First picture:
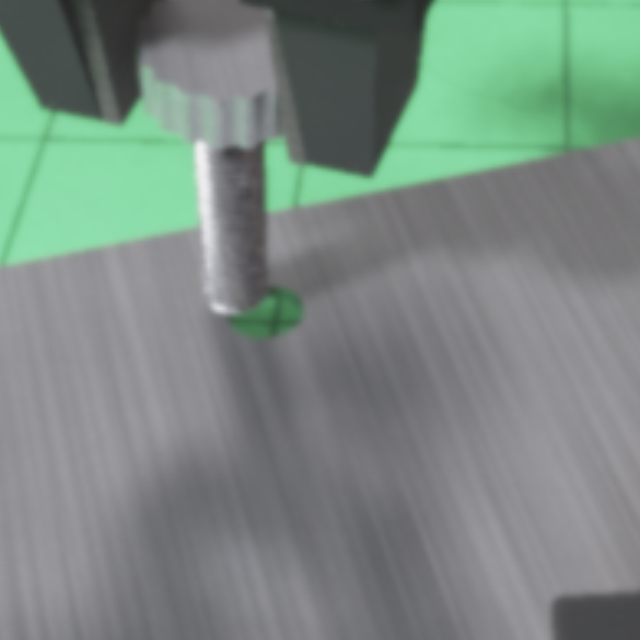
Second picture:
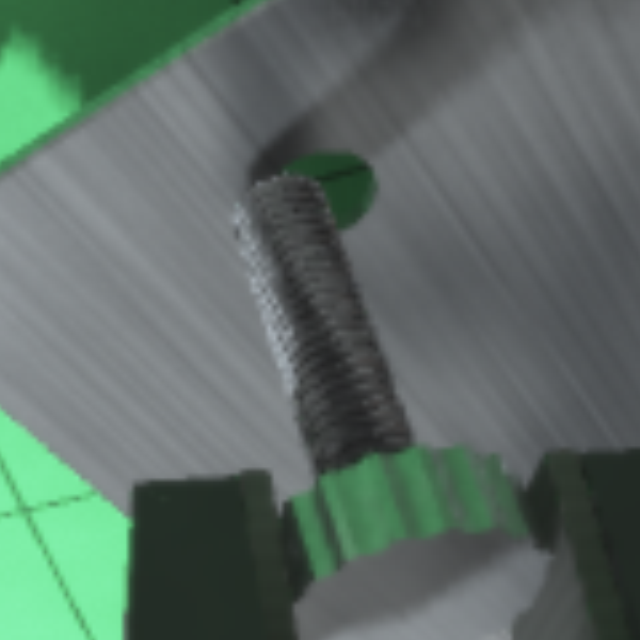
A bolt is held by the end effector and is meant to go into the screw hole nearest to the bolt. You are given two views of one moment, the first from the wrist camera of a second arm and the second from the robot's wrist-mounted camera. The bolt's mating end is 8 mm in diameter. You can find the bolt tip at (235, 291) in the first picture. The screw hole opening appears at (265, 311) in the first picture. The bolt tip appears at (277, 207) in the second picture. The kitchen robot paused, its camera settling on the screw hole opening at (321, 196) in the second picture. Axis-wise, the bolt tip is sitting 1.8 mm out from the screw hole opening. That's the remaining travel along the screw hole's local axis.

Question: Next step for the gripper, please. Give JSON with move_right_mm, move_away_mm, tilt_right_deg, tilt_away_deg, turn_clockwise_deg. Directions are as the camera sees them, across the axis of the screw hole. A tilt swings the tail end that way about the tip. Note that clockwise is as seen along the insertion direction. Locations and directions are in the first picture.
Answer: {"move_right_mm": 3.3, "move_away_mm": -2.4, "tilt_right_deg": -3, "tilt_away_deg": 7, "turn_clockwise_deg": 0}
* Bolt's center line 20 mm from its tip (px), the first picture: (231, 172)
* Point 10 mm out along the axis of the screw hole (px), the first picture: (258, 248)
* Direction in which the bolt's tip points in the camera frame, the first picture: [-0.08, 0.66, 0.75]
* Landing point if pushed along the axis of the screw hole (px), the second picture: (274, 193)
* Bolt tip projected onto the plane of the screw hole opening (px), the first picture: (237, 302)
